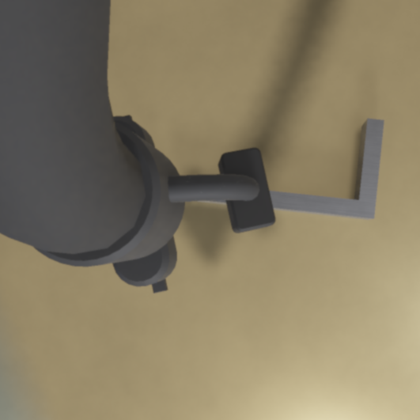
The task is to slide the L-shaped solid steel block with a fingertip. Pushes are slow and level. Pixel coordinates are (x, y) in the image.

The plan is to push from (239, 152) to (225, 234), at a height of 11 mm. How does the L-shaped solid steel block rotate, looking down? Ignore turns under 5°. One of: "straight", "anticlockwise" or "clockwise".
anticlockwise
